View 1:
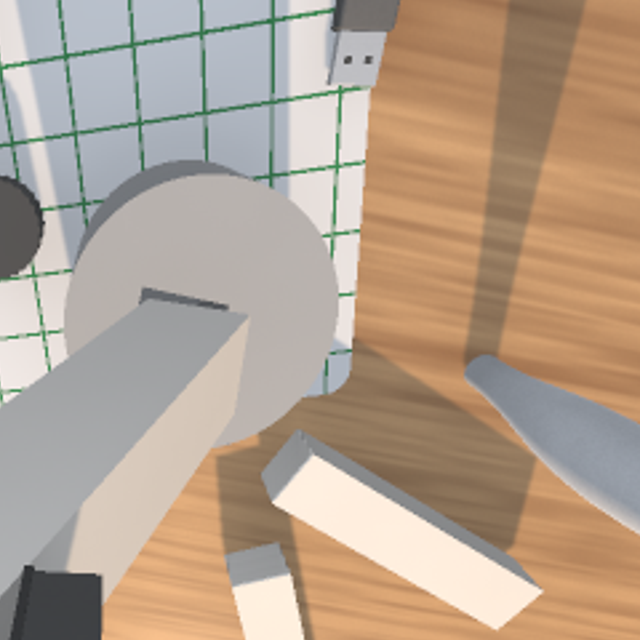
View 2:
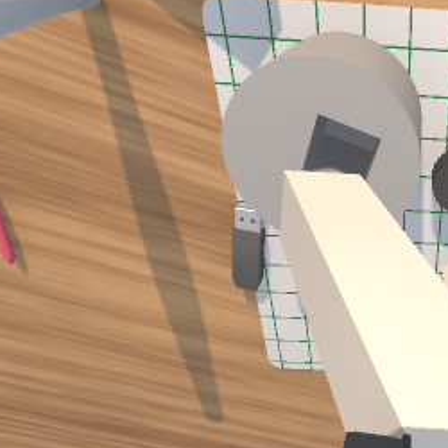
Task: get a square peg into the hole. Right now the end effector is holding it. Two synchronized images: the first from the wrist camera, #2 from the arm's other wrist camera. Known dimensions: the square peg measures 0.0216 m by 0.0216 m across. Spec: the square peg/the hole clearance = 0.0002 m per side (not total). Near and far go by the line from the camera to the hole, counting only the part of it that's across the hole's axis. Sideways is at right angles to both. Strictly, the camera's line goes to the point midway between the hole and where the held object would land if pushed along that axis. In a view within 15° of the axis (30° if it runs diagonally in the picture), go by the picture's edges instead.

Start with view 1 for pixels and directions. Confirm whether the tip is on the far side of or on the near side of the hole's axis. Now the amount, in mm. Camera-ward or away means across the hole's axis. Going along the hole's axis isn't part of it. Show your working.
View 1: tip at (192, 356), hole at (174, 339)
View 2: tip at (319, 206), hole at (340, 155)
Let g be the gap along the axis, d the offset away from view 1's camera, and s the offset to the right in view 1
s ≈ 3.0 mm
In view 1 it looks 4.5 mm out along the axis: 0.29 g + 0.96 d - 0.03 s = 4.5
In view 2 it looks 16.1 mm out along the axis: 0.39 g - 0.74 d + 0.55 s = 16.1
Solving: g = 29.3 mm, d = -4.1 mm
Answer: 4.1 mm to the near side
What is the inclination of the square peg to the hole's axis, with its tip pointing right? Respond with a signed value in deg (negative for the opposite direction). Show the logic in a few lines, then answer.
Tip at (192, 356)
50 mm back along its center line: (93, 460)
If it were straight, that would be at (226, 459)
The difference has a component of 128.1 px left
At about 6.52 px/mm, that's 128.1 / 6.52 = 19.6 mm
Its back end leans asin(19.6 / 50) = 23° that way, so its tip points right
Answer: 23
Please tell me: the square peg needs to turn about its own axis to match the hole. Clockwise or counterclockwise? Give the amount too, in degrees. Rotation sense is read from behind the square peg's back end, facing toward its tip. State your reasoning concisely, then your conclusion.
Across its tip, its midline runs from (147, 348) to (240, 365)
Matched to the hole, that would run from (149, 340) to (238, 372)
So it's rolled about 9° counterclockwise
Answer: 9 deg clockwise
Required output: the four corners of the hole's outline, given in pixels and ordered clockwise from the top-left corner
(142, 286), (229, 305), (203, 388), (122, 371)
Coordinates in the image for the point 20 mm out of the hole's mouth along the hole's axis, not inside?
(180, 364)
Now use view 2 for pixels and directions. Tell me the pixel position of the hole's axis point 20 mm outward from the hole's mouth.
(330, 179)
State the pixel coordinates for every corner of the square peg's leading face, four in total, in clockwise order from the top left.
(285, 171), (357, 175), (348, 236), (281, 236)
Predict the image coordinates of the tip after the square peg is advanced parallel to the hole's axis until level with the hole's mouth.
(335, 168)
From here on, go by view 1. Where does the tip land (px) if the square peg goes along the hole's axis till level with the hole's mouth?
(181, 320)
